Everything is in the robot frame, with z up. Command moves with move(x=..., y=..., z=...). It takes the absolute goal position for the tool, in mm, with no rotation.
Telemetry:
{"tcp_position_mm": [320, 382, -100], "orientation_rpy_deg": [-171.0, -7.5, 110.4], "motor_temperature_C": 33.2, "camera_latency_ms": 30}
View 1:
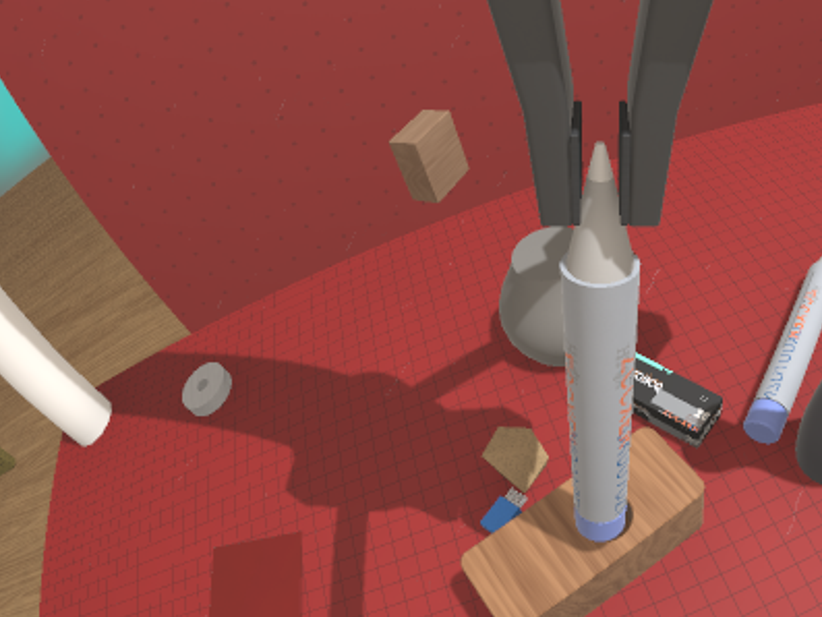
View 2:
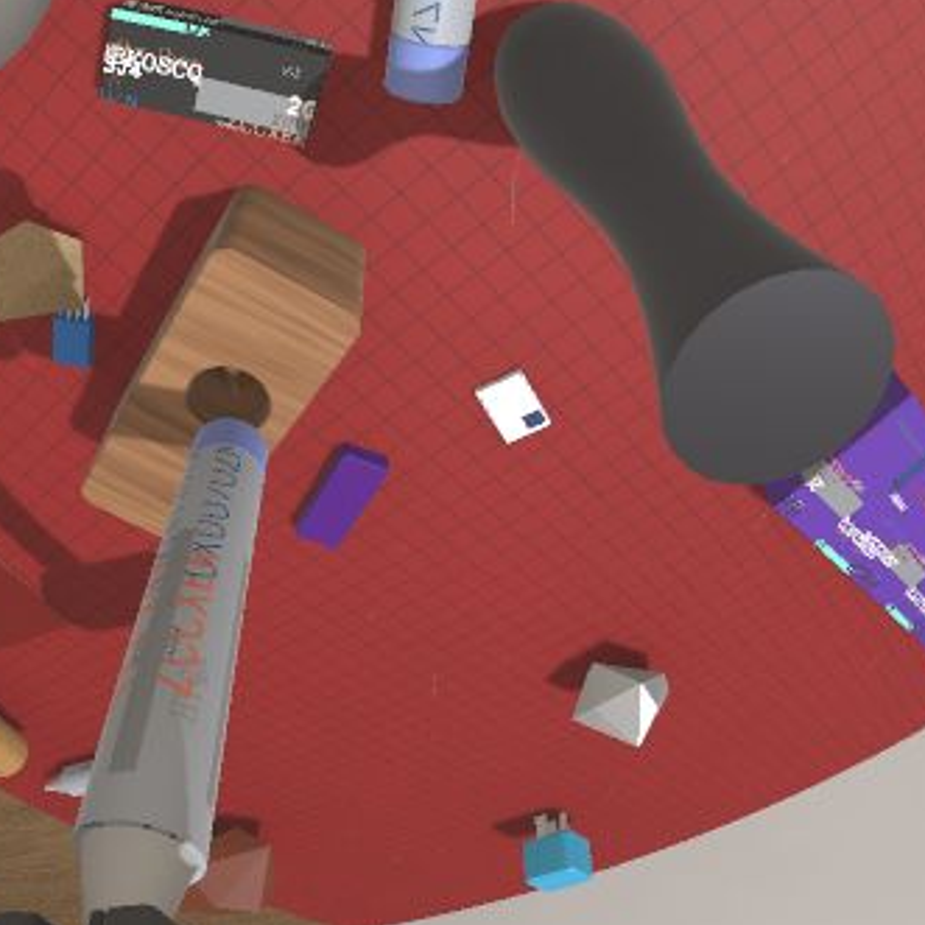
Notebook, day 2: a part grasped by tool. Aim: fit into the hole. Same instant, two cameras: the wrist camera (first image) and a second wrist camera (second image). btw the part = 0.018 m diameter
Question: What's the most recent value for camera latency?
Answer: 30 ms
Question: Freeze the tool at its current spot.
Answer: move(x=320, y=382, z=-100)
